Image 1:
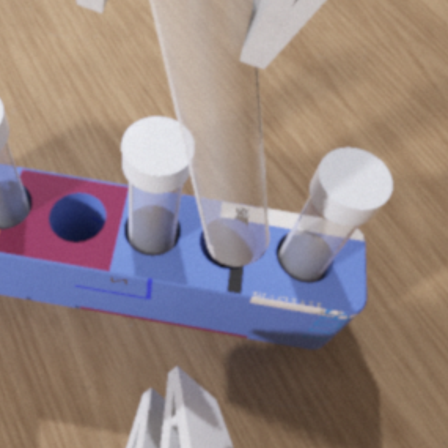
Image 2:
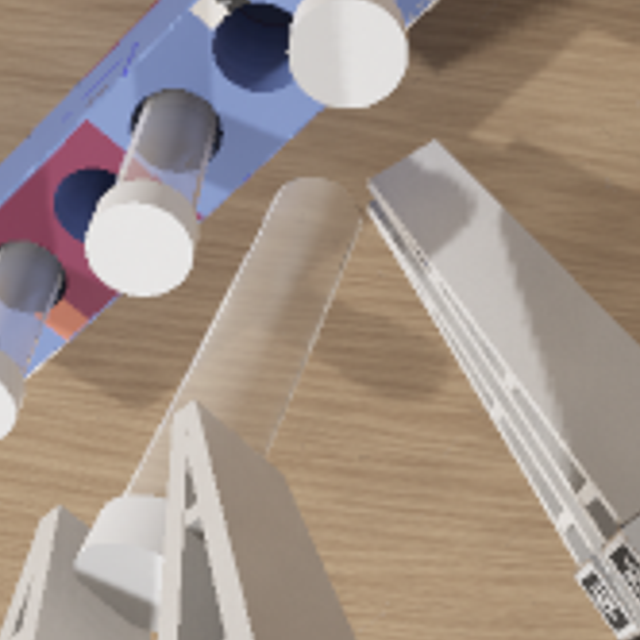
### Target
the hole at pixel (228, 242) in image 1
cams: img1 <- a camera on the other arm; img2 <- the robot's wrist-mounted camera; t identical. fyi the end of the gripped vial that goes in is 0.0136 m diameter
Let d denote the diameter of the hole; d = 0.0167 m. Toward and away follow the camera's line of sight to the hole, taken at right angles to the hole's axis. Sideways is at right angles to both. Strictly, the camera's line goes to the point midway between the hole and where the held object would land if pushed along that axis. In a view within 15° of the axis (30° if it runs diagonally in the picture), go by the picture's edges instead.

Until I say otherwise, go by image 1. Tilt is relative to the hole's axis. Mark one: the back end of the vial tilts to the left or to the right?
left
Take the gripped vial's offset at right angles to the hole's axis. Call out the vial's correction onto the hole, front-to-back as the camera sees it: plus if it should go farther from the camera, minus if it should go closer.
+16.7 mm
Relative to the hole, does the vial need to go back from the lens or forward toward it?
Back from the lens, 16.7 mm.
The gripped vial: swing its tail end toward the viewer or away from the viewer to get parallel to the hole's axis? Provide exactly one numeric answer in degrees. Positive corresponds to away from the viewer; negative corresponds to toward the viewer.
-1
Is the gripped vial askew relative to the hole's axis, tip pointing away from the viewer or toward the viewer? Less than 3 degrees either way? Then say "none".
none
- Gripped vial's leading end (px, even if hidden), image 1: (238, 241)
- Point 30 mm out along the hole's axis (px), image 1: (247, 186)
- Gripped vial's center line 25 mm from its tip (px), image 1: (227, 168)
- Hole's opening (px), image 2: (260, 48)
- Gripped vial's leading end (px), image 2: (319, 209)
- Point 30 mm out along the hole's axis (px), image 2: (245, 125)
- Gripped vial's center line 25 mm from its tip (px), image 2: (271, 317)
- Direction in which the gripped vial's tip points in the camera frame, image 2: [0.38, -0.50, 0.78]
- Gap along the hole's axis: 33.2 mm
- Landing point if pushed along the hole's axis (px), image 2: (326, 115)
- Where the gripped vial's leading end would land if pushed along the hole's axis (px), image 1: (217, 296)
